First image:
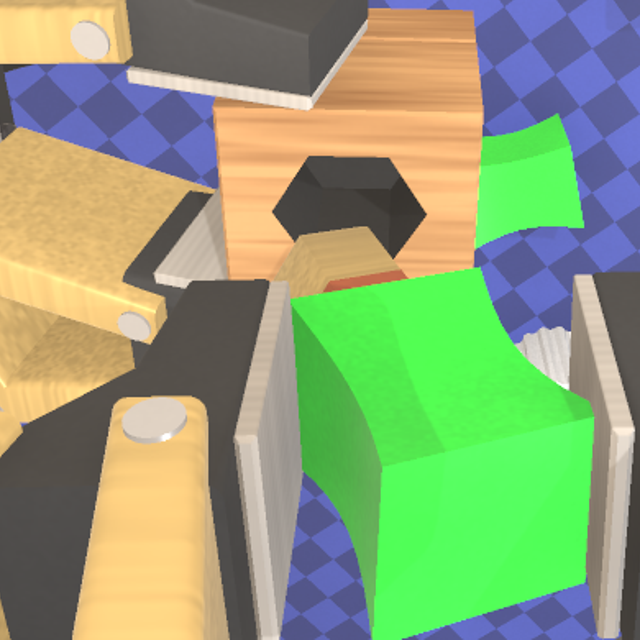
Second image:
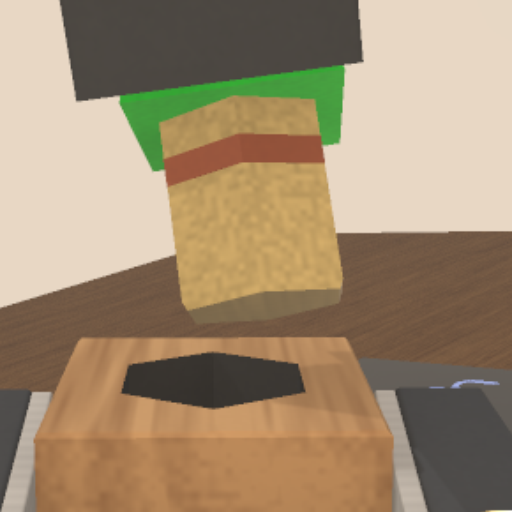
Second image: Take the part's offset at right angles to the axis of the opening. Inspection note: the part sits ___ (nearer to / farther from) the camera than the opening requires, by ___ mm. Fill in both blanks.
Nearer to, 1.8 mm
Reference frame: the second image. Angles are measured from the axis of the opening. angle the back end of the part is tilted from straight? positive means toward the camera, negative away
-23°
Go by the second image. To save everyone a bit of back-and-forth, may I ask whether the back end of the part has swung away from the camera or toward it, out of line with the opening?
Away
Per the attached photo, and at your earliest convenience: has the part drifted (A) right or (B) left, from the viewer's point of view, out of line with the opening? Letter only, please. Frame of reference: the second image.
A
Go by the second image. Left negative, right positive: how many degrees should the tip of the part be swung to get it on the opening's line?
-8°
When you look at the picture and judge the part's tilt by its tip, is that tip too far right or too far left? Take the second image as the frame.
The tip is too far right.
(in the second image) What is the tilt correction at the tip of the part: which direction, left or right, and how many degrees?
Left, 8°
